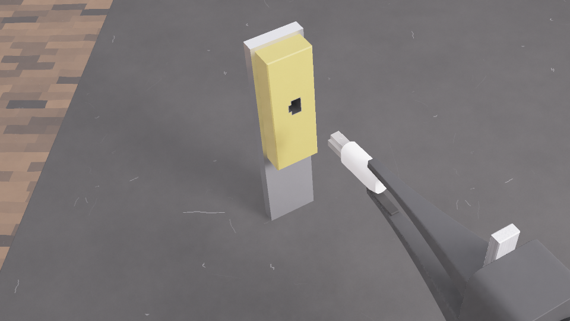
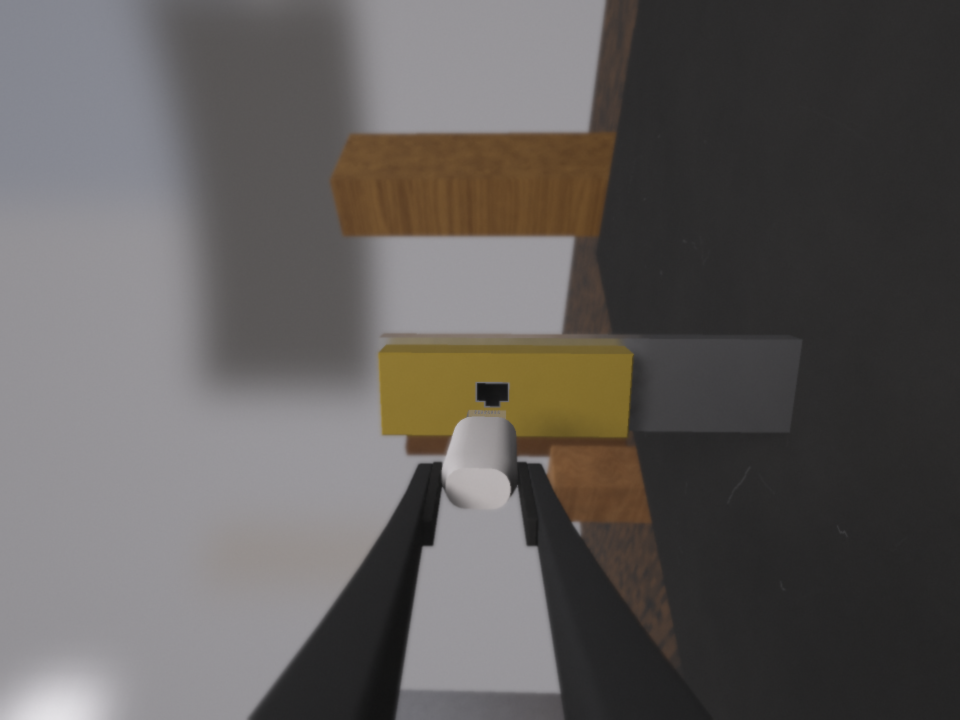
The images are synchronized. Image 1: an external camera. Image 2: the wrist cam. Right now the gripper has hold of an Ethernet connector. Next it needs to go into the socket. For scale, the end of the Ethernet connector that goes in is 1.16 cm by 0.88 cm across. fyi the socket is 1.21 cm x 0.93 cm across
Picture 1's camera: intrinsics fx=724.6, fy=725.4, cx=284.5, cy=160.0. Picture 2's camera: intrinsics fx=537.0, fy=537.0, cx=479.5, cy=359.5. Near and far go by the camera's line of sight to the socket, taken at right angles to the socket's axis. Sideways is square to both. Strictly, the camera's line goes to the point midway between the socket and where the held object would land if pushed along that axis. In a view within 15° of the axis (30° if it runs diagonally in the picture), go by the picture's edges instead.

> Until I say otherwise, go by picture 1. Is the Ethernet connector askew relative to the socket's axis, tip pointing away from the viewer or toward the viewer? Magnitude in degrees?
0°
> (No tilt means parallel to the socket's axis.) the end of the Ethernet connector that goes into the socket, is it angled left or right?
left
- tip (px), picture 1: (334, 139)
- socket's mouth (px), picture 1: (296, 106)
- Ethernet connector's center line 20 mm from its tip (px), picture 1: (352, 156)
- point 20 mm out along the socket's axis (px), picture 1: (311, 122)
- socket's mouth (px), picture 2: (492, 392)
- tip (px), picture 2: (487, 420)
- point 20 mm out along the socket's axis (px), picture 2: (492, 408)
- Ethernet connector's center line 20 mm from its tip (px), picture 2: (484, 442)
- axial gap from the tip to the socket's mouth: 43 mm
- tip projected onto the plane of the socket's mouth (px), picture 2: (489, 382)
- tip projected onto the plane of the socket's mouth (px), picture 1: (300, 102)
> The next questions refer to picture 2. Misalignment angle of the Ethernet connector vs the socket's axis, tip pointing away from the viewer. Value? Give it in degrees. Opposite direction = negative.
2
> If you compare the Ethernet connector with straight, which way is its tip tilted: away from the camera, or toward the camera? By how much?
Away from the camera, 2 degrees
